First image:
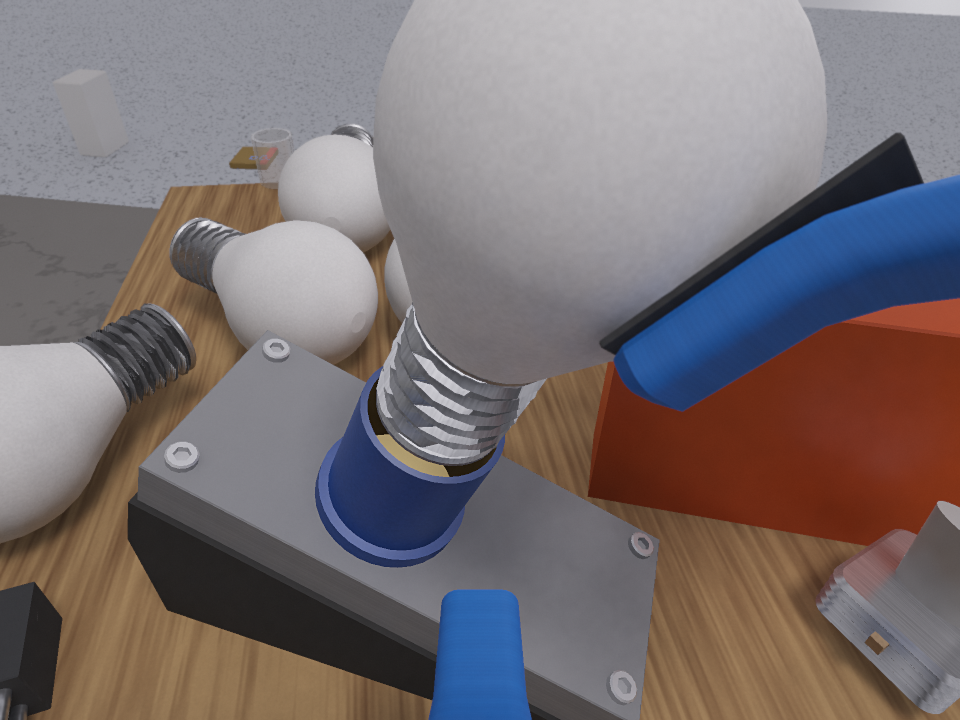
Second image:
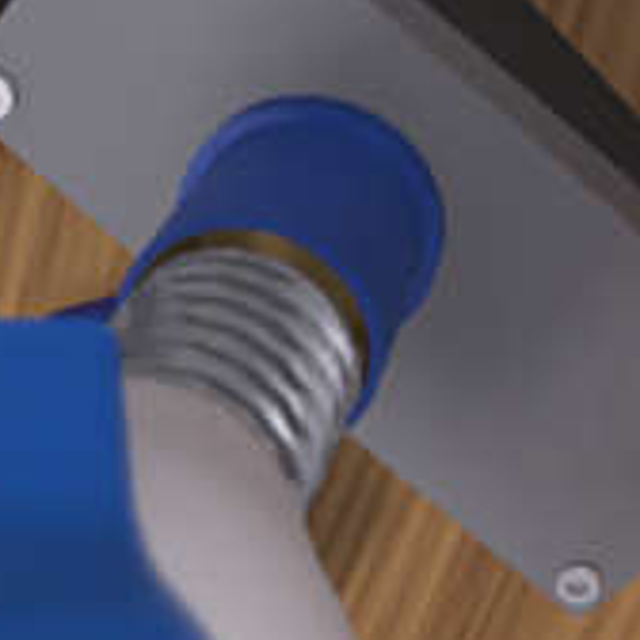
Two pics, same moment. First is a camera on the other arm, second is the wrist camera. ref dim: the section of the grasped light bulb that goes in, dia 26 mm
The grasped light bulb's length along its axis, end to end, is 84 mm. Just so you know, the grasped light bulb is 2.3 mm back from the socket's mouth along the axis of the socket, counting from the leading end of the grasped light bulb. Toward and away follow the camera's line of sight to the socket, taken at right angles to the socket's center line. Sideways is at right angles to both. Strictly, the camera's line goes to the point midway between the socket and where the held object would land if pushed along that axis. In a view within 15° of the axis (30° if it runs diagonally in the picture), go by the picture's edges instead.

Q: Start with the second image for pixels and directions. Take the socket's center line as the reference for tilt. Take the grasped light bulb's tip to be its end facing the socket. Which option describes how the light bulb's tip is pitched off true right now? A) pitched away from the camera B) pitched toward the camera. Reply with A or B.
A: B
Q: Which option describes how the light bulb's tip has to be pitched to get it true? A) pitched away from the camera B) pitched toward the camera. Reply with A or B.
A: A
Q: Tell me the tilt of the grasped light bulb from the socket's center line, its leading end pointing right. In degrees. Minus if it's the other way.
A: 0
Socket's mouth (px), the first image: (435, 416)
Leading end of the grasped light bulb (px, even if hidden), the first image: (439, 409)
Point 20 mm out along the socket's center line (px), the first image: (474, 348)
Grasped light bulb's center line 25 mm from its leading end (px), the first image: (489, 322)
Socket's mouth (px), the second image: (246, 342)
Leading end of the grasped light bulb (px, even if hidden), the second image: (241, 353)
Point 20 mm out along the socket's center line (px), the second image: (187, 445)
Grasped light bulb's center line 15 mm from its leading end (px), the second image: (194, 433)
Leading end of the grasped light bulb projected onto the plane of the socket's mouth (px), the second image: (247, 342)
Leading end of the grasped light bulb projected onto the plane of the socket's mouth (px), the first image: (435, 416)
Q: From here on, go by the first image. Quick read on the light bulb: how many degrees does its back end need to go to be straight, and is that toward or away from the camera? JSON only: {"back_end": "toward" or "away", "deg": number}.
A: {"back_end": "away", "deg": 2}
